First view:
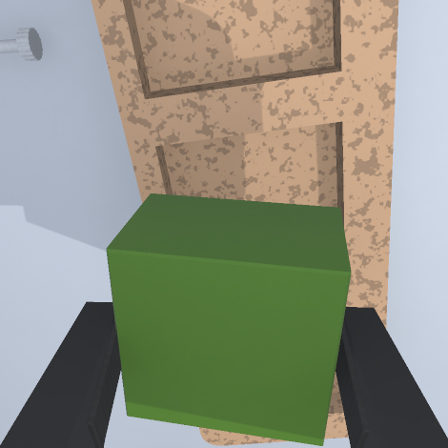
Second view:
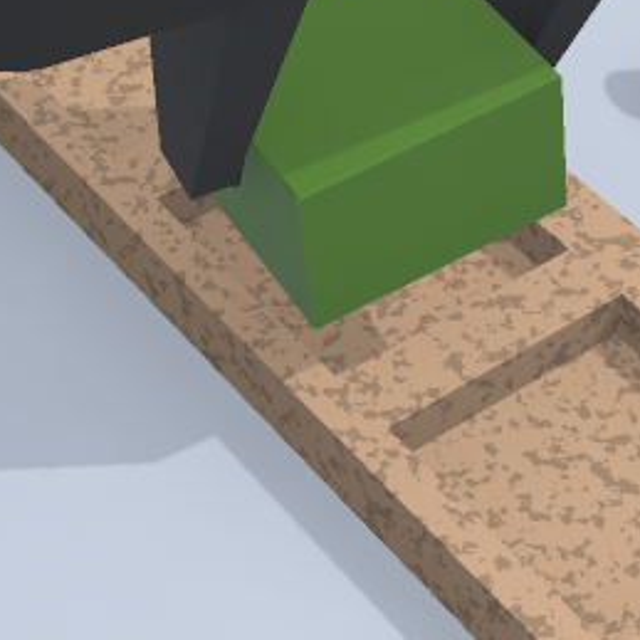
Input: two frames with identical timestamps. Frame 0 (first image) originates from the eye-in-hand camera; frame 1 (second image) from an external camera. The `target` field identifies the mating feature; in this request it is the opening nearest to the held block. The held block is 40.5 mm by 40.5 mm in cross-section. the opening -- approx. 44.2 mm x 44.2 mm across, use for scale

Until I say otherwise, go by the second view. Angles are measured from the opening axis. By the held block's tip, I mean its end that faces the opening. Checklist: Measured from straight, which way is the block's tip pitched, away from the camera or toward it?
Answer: The tip is pitched 3° away from the camera.
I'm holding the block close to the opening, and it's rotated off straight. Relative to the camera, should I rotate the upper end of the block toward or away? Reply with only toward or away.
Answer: away
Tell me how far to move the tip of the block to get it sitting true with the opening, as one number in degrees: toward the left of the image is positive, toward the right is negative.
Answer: 8°
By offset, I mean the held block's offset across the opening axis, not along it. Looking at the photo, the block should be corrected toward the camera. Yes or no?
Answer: No
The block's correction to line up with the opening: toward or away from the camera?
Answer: Away
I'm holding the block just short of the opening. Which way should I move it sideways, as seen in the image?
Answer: Left.
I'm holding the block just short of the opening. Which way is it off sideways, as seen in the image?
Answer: Right.
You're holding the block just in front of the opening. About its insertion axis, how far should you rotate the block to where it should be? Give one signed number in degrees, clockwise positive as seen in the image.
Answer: -8°
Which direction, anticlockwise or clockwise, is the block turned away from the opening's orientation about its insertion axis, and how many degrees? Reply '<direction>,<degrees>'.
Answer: clockwise,8
